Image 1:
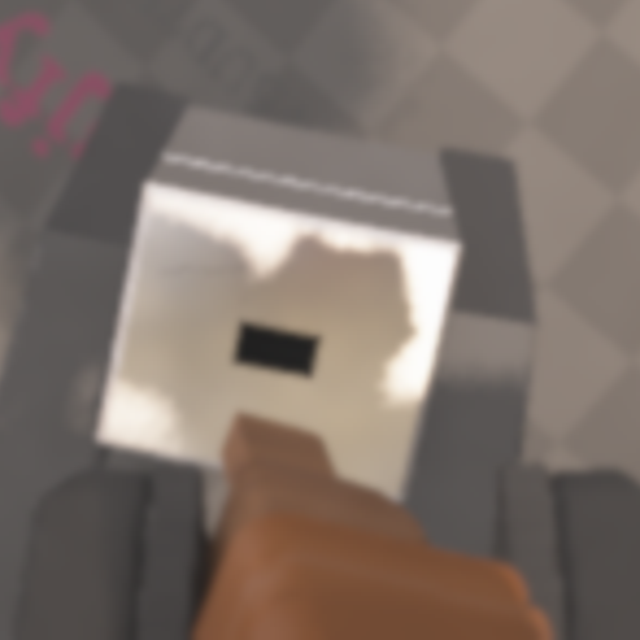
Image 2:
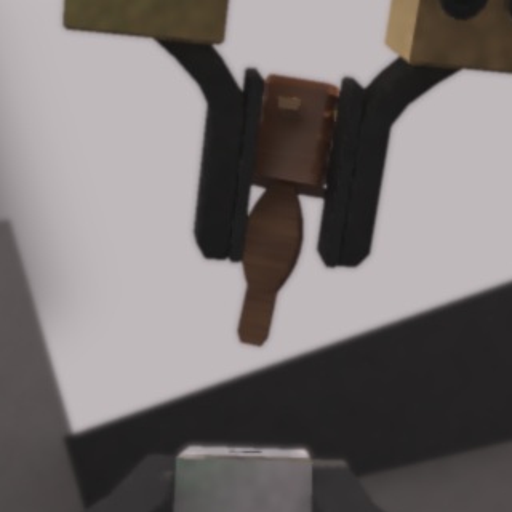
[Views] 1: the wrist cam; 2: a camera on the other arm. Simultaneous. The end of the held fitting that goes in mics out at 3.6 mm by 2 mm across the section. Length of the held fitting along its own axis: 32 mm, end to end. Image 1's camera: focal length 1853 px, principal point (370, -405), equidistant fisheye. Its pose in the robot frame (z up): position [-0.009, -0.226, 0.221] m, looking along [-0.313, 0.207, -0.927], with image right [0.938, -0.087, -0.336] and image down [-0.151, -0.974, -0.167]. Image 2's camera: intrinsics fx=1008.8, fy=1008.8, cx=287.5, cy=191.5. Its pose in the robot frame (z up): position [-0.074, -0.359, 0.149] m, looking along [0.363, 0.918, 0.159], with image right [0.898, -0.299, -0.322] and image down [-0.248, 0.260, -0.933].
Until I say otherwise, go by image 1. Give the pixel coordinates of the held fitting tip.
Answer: (266, 433)
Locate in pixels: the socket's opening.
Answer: (276, 350)
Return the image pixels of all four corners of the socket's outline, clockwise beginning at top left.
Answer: (240, 320), (321, 336), (312, 379), (231, 363)
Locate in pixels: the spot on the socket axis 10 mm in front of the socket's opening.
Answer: (267, 417)
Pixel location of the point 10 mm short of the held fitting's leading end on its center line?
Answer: (302, 536)
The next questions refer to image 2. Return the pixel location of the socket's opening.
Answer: (245, 451)
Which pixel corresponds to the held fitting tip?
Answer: (250, 345)
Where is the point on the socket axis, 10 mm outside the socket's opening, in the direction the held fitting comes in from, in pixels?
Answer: (249, 364)
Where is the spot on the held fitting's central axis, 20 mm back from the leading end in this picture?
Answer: (285, 182)
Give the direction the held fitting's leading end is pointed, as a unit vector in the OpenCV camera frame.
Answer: [-0.21, 0.96, -0.17]
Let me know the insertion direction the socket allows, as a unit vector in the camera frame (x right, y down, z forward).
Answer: [-0.03, 0.98, -0.18]
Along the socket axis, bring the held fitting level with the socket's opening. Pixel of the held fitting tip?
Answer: (246, 451)
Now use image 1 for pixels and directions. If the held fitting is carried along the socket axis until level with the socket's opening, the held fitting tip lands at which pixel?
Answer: (278, 348)
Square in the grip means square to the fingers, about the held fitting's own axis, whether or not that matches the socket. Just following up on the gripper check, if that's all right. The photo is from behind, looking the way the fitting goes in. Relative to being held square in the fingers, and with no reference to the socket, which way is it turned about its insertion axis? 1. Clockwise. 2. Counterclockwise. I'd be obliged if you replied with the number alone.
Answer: 1
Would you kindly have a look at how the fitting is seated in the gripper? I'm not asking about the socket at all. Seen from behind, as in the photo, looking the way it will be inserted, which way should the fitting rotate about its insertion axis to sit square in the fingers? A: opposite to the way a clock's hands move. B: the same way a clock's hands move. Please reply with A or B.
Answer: A
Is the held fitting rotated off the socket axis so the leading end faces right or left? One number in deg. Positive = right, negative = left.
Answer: -10.0
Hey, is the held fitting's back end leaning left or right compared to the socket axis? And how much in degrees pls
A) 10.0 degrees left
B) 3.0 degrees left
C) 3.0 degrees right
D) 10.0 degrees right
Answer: D
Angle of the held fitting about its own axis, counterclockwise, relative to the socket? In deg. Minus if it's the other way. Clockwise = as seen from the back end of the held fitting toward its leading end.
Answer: -8.5
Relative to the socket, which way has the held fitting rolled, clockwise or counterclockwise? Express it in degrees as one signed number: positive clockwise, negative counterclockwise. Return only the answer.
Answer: 8.5
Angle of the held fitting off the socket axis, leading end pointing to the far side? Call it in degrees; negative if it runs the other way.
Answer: -1.7
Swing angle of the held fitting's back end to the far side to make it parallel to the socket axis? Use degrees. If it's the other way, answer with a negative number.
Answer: -1.7
